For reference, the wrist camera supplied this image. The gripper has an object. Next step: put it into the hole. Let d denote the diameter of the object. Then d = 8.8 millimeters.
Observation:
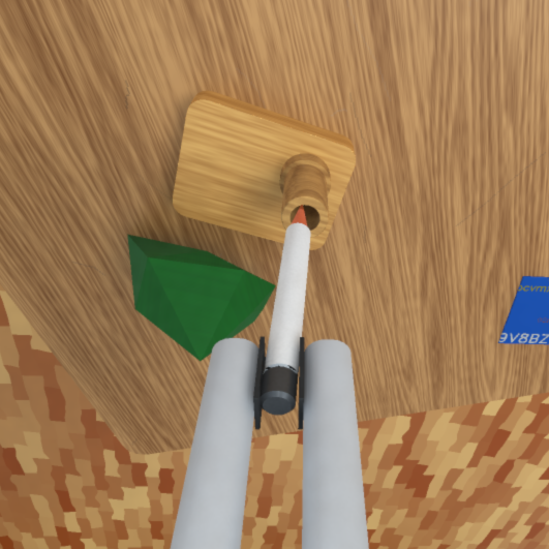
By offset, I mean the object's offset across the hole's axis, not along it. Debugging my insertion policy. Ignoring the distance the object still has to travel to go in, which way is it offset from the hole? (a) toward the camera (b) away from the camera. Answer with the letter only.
a
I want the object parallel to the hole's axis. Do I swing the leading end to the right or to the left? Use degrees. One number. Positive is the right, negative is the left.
-3
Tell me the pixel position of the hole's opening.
[305, 218]
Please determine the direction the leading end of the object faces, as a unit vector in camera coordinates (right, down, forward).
[0.00, -0.64, 0.77]
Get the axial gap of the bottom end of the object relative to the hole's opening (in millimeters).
11 mm
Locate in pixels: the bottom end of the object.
[301, 205]
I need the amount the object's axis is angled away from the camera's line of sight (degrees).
29°
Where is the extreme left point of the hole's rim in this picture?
[289, 218]
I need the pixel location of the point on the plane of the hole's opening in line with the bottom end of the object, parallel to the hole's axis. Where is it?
[302, 192]
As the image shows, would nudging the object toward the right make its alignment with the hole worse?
No
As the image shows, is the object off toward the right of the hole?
No
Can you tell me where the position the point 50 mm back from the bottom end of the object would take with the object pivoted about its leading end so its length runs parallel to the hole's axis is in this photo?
[300, 281]
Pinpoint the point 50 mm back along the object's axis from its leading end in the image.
[292, 283]
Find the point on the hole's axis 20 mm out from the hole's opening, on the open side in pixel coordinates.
[304, 243]
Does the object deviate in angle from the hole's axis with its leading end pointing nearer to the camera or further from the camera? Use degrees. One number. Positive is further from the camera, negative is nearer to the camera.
-1
